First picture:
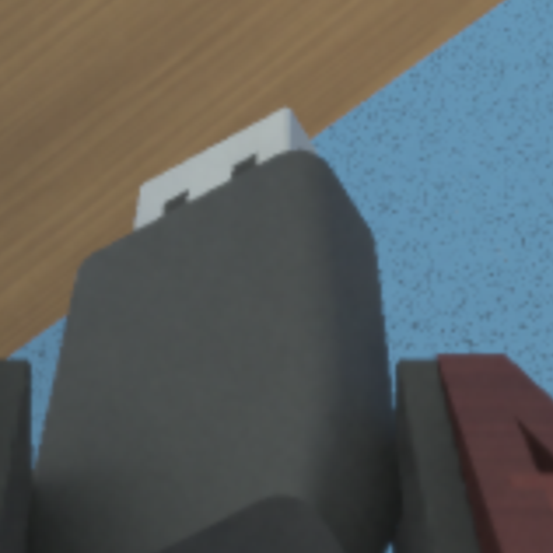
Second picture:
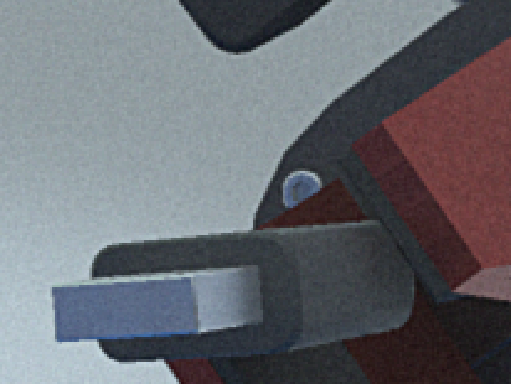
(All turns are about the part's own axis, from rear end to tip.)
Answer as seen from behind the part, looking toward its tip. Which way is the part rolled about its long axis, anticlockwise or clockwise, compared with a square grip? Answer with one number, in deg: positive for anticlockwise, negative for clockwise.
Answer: 31
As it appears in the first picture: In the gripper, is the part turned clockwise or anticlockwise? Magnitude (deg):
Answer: anticlockwise, 31 deg
